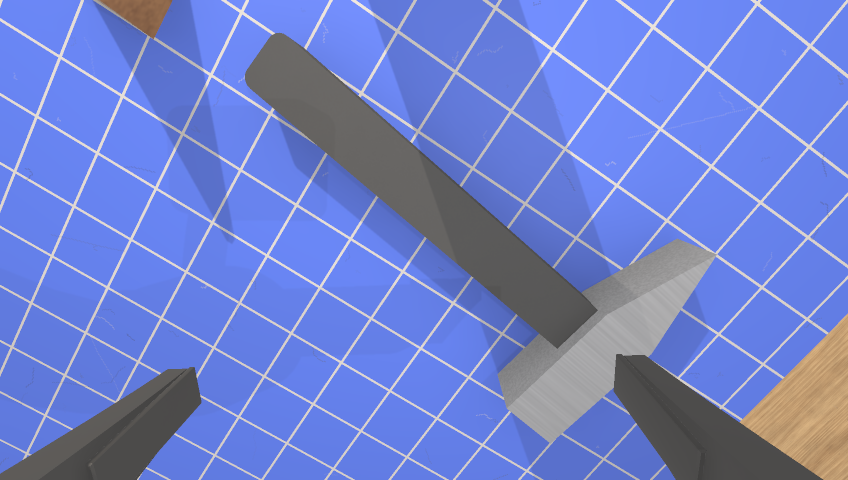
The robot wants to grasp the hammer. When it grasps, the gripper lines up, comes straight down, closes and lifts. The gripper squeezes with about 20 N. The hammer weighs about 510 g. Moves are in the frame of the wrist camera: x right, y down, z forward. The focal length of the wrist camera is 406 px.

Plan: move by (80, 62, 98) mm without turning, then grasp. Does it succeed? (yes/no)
no
